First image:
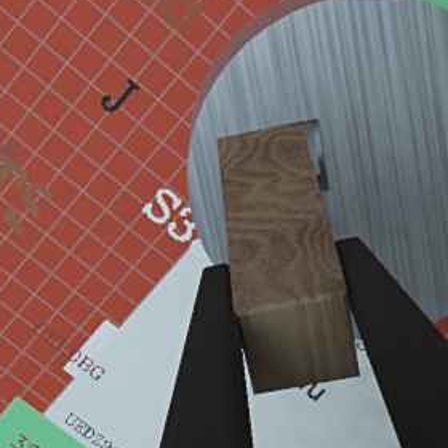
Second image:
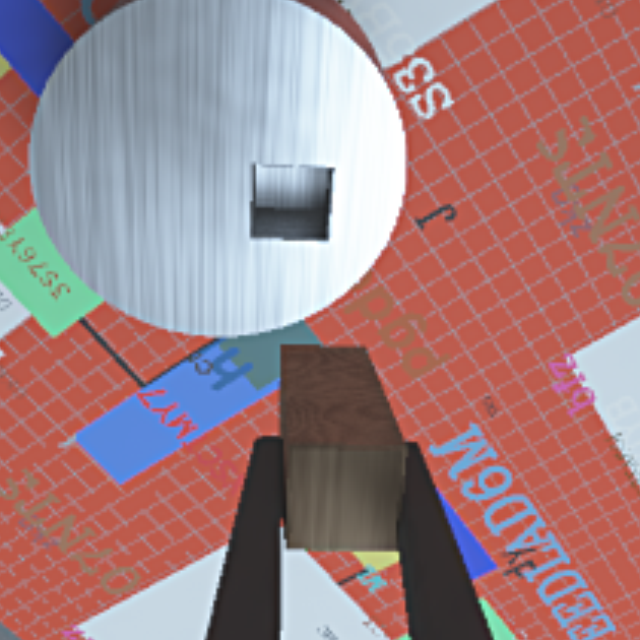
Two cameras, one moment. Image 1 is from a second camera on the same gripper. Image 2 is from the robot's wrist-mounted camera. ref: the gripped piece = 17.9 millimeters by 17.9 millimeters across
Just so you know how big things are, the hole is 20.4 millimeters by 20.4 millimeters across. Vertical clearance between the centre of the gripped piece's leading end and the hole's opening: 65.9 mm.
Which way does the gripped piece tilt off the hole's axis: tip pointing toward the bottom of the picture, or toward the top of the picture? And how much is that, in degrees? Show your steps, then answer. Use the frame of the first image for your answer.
Tip at (265, 165)
50 mm back along its center line: (290, 302)
If it were straight, that would be at (284, 229)
The difference has a component of 76.7 px toward the bottom of the picture
At about 5.67 px/mm, that's 76.7 / 5.67 = 13.5 mm
Its back end leans asin(13.5 / 50) = 16° that way, so its tip points toward the top of the picture
Answer: Up, 16°
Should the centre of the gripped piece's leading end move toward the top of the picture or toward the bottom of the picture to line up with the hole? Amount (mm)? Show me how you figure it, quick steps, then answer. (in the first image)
Tip at (265, 165), hole at (287, 163)
Gap along the axis ≈ 65.9 mm
Pushed straight in, it lands at (251, 115)
Its miss has a component of 47.8 px toward the top of the picture
Scale that way ≈ 3.55 px/mm
Offset = 47.8 / 3.55 = 13.5 mm
Answer: Down, 13.5 mm
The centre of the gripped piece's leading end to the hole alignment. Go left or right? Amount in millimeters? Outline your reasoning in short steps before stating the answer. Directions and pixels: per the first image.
Tip at (265, 165), hole at (287, 163)
Gap along the axis ≈ 65.9 mm
Pushed straight in, it lands at (251, 115)
Its miss has a component of 37.1 px left
Scale that way ≈ 3.58 px/mm
Offset = 37.1 / 3.58 = 10.4 mm
Answer: Right, 10.4 mm
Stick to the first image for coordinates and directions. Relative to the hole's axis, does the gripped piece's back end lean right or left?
Right
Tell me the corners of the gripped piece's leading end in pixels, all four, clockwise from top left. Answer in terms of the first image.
(220, 139), (298, 123), (309, 190), (235, 205)
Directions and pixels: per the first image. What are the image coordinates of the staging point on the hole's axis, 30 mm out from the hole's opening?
(297, 188)
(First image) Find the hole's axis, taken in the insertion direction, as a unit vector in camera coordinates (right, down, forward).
[0.01, -0.31, 0.95]
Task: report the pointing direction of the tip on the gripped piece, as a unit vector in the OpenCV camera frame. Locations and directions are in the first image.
[-0.02, -0.56, 0.83]
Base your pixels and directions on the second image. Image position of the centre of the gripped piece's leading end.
(321, 385)
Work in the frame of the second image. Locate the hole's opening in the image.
(291, 203)
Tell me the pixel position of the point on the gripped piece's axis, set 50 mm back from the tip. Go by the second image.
(339, 471)
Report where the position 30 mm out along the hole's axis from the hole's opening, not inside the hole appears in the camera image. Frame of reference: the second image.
(290, 249)
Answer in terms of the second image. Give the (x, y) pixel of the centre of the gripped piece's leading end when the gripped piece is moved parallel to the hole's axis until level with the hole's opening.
(316, 256)
